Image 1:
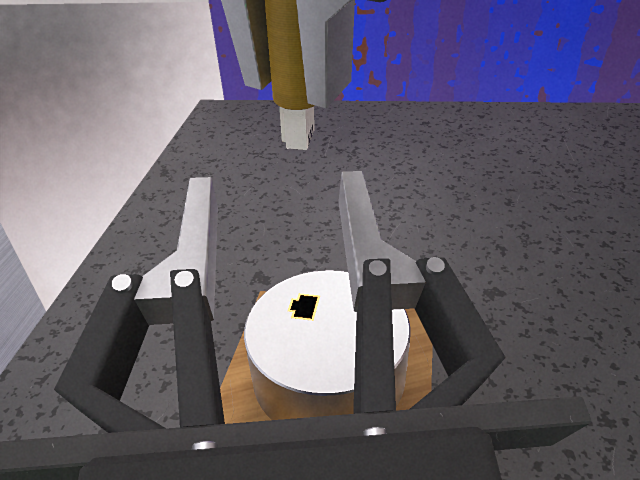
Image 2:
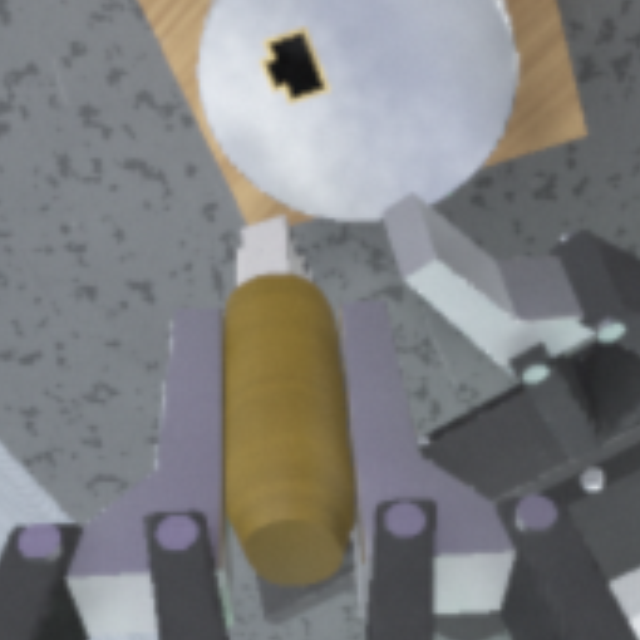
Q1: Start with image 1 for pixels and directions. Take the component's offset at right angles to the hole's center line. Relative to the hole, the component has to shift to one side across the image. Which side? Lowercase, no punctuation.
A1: left

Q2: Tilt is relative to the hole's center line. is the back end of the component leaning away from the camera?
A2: no

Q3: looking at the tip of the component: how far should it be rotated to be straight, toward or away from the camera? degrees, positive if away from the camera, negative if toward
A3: -5.8°

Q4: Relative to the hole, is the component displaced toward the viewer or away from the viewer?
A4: Away from the viewer

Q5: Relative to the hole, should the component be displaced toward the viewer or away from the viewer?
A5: Toward the viewer

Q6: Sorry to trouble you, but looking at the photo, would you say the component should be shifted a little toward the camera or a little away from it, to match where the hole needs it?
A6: toward
